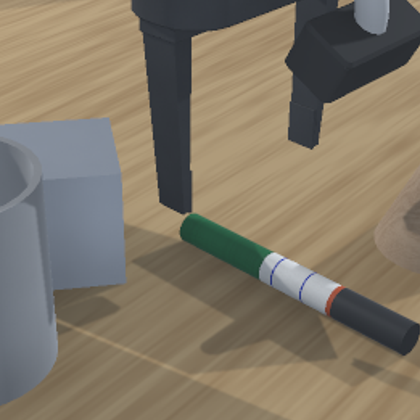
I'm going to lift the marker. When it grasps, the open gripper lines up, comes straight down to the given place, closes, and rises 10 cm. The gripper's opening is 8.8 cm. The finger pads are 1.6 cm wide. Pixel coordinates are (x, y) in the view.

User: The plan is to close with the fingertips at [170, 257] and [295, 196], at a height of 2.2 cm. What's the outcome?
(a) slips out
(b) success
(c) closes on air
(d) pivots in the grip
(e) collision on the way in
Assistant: c
